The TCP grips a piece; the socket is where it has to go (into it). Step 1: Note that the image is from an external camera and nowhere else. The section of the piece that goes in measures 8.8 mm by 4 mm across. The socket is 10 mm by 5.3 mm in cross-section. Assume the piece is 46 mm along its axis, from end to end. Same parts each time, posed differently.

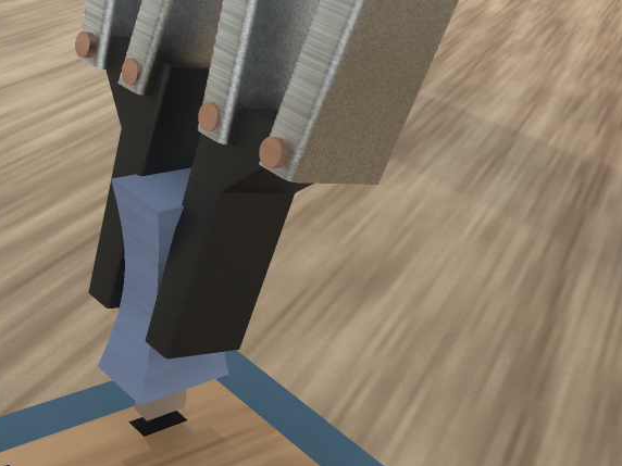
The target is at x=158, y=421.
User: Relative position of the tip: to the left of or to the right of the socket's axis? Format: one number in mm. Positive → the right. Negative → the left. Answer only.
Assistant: 0
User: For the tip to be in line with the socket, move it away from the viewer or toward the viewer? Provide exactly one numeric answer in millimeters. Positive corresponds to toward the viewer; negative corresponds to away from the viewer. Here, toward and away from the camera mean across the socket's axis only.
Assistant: 0
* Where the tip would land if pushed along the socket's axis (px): x=158, y=421

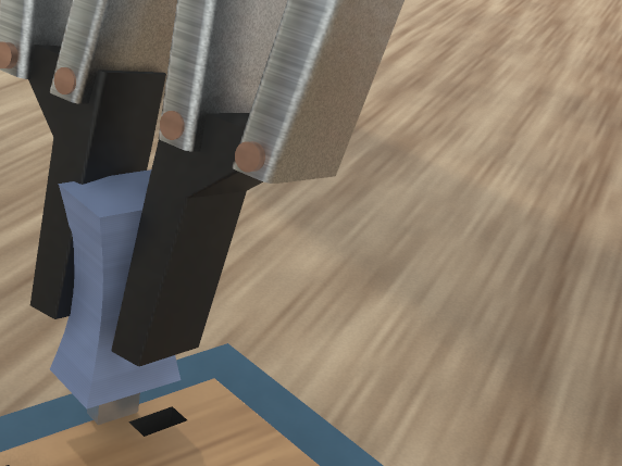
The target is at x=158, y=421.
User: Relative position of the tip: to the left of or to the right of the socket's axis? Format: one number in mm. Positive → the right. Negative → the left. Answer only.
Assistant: -9
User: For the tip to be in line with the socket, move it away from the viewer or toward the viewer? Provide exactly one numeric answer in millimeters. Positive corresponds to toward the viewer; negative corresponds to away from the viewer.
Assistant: 1
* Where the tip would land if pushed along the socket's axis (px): x=112, y=414

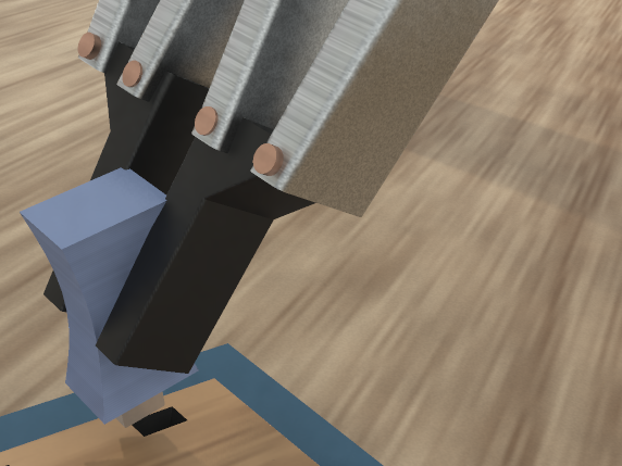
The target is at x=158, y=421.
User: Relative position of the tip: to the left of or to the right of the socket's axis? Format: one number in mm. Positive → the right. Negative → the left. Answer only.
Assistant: -4
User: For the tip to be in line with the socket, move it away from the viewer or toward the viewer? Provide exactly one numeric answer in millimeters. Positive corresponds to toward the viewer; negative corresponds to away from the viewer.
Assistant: -2
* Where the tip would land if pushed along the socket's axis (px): x=138, y=427

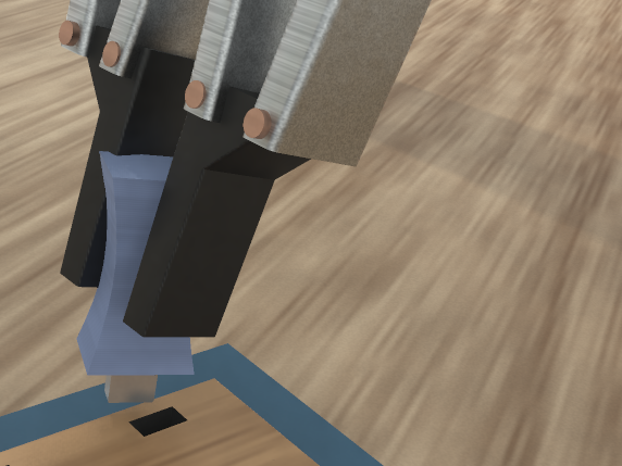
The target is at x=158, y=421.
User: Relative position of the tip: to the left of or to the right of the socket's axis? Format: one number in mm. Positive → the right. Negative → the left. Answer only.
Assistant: -6
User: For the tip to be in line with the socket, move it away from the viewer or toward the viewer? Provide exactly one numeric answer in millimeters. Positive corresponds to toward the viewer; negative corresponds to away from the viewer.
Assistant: 3
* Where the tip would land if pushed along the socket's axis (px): x=127, y=408

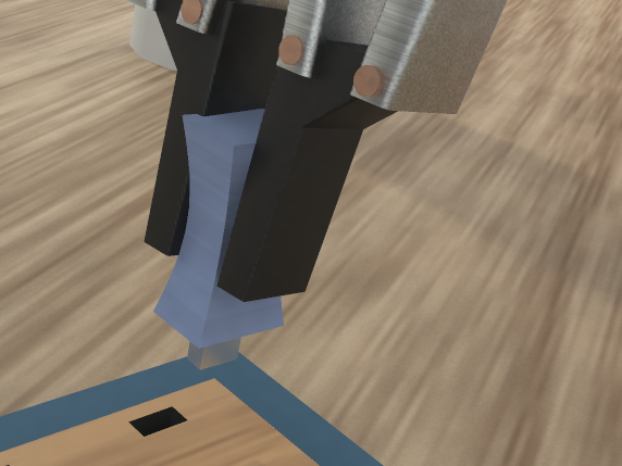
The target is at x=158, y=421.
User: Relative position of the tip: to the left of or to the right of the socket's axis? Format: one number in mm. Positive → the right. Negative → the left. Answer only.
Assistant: 9
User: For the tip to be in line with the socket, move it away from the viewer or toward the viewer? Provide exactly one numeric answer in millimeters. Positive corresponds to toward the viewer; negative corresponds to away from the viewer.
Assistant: 1
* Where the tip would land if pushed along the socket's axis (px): x=204, y=421

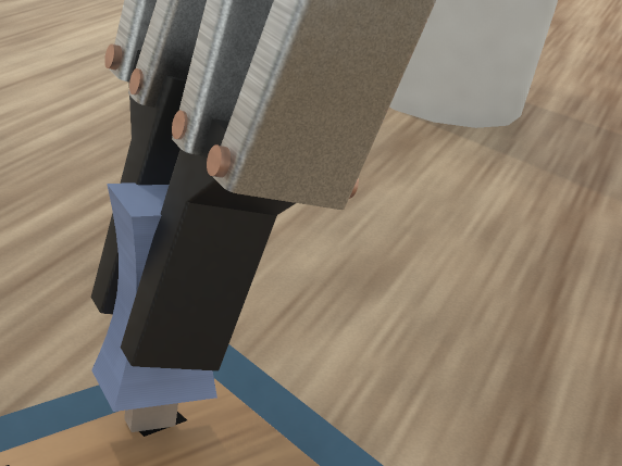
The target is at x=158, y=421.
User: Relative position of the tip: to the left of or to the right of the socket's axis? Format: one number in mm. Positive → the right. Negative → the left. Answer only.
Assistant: -2
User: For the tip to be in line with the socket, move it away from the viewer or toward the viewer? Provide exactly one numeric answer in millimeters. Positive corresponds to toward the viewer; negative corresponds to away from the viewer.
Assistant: -1
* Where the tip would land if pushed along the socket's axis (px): x=149, y=424

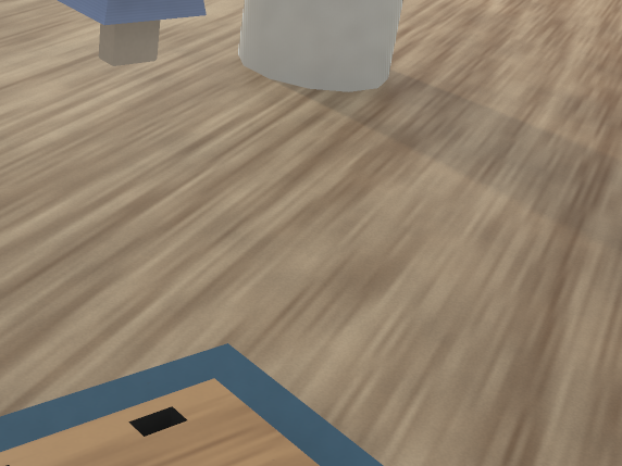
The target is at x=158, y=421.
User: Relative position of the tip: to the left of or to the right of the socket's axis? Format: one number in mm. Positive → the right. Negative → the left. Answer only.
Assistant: -11
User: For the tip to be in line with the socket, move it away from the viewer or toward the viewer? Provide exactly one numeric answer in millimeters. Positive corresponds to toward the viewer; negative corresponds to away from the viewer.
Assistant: 6
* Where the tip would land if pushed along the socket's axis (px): x=102, y=398

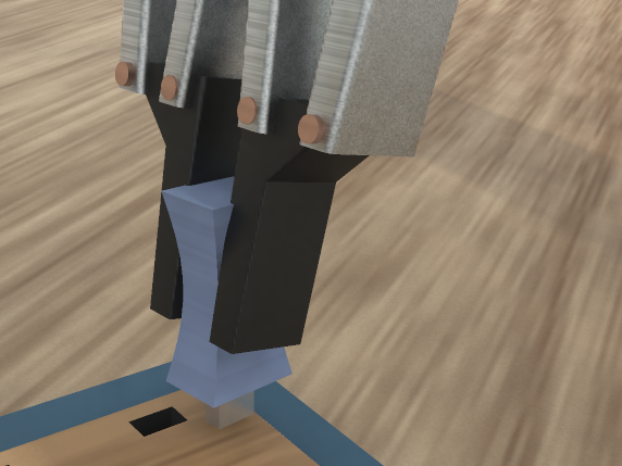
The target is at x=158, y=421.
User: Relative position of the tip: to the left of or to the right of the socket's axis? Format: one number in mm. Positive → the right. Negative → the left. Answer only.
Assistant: 13
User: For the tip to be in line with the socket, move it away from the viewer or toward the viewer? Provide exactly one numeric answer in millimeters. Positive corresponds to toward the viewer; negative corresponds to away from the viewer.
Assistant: 3
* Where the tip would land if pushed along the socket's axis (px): x=229, y=420
